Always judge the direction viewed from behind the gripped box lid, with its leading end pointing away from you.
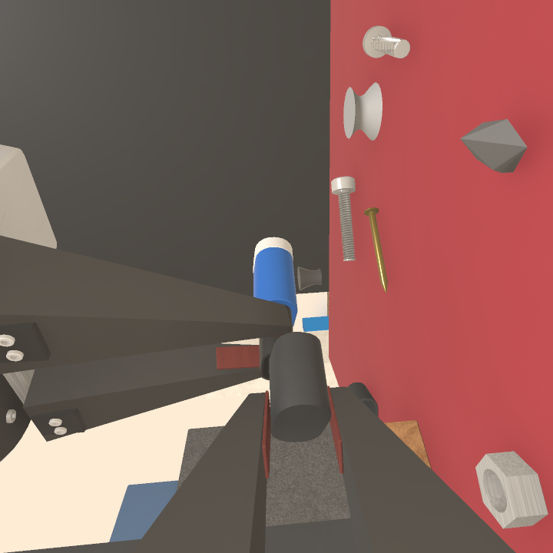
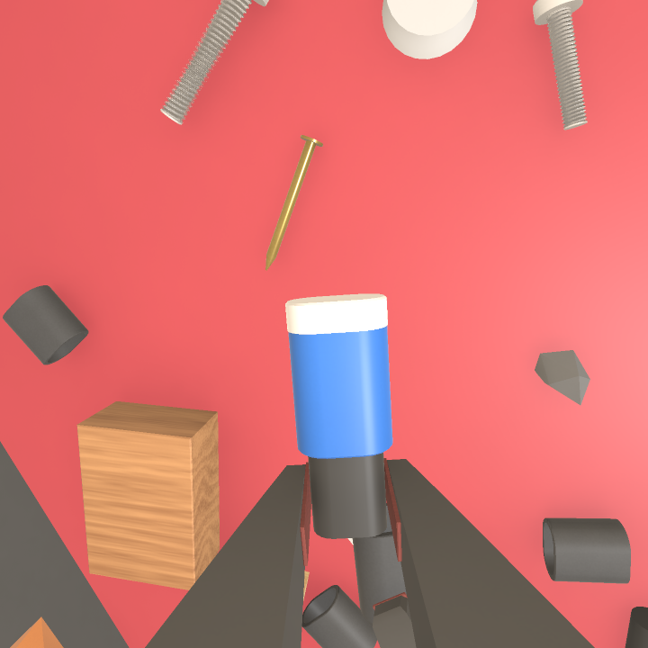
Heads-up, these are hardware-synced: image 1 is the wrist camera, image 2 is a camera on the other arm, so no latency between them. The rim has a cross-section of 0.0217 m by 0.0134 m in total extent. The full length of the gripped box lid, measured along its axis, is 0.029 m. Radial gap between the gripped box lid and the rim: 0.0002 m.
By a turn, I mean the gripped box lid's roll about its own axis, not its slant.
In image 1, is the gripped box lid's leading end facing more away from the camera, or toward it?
Away

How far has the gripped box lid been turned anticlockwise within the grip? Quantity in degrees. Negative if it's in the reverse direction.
-16

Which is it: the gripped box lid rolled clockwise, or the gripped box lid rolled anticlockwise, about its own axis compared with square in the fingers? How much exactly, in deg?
Clockwise, 16°

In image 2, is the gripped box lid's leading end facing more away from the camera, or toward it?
Toward
